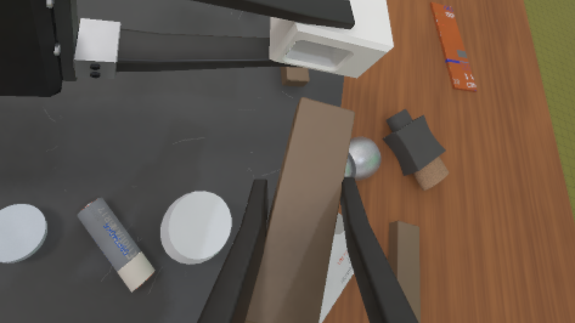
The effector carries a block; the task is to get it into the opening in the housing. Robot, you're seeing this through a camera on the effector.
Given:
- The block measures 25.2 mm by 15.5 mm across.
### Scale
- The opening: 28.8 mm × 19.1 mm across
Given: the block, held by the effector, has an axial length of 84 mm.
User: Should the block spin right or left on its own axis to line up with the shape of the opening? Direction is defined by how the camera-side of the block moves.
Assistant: right
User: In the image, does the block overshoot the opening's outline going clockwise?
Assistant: No.
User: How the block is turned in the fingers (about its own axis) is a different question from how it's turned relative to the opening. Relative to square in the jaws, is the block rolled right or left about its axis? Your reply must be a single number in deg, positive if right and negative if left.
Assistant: 10
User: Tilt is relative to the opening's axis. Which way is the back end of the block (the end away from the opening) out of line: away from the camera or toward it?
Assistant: Away from the camera
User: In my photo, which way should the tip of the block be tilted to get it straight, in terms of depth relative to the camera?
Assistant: Away from the camera
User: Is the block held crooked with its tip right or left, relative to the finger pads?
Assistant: right
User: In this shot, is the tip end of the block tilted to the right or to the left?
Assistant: It's tilted to the right.
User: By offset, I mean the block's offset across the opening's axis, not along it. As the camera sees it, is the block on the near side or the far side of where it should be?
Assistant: the near side
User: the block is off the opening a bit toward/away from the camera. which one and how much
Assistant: toward, 2 mm
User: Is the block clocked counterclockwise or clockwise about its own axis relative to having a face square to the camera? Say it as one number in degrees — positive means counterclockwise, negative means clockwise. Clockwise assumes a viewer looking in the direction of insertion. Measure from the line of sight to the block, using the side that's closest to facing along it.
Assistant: -8
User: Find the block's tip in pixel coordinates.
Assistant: x=325, y=108
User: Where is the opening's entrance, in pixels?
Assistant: x=317, y=56
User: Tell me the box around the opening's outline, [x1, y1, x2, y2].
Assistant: [284, 40, 352, 70]
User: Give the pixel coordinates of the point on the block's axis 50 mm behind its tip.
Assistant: x=300, y=225
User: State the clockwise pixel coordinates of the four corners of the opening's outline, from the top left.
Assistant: x=299, y=40, x=352, y=53, x=334, y=70, x=284, y=60
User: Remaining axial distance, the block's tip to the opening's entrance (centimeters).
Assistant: 2.9 cm
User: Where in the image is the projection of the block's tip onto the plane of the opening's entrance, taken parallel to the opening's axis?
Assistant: x=322, y=54
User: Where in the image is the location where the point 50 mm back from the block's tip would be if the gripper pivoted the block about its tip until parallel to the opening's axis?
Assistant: x=330, y=228
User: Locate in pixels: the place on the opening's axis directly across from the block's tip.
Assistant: x=320, y=110
